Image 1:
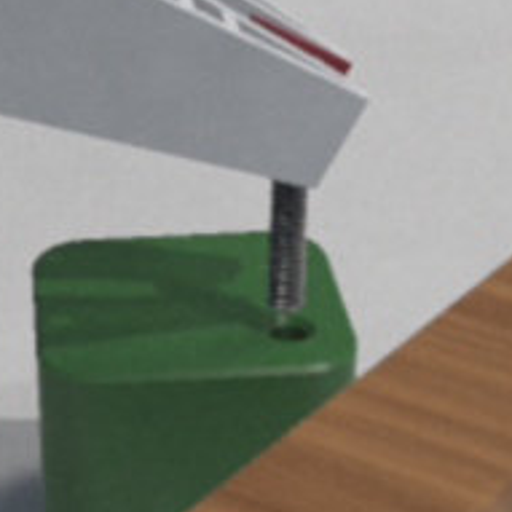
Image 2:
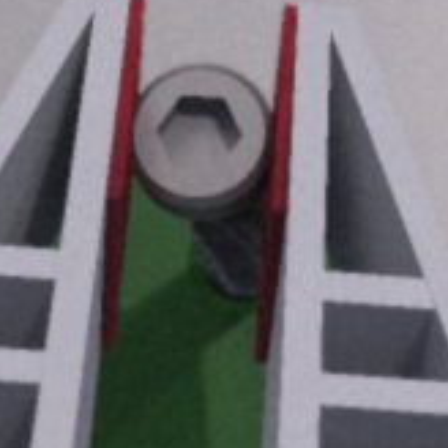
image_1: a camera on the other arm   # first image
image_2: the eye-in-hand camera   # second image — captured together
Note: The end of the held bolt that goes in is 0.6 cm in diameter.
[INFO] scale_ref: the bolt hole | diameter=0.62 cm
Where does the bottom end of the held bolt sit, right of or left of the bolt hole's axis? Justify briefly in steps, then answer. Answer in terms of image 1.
Tip at (285, 305), bolt hole at (288, 328)
Gap along the axis ≈ 4.1 mm
Pushed straight in, it lands at (284, 328)
Its miss has a component of 4.7 px left
Scale that way ≈ 6.39 px/mm
Offset = 4.7 / 6.39 = 0.7 mm
Final answer: left

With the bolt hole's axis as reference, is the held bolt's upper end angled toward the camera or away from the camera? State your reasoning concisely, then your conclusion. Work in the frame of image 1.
Tip at (285, 305)
10 mm back along its center line: (287, 244)
If it were straight, that would be at (287, 247)
The difference has a component of 3.3 px away from the camera
At about 2.97 px/mm, that's 3.3 / 2.97 = 1.1 mm
Its upper end leans asin(1.1 / 10) = 6° that way, so its tip points toward the camera
Final answer: away
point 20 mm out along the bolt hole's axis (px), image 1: (294, 211)
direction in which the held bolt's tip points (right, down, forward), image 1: [0.03, 0.86, 0.51]
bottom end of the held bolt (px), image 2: (244, 259)
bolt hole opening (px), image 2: (243, 260)
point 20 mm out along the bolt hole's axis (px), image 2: (253, 205)
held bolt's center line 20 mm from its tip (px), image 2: (223, 199)
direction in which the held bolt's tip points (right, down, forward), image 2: [0.03, 0.30, 0.95]
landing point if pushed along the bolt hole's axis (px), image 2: (242, 269)

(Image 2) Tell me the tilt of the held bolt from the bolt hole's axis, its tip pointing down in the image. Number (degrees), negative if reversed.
+1
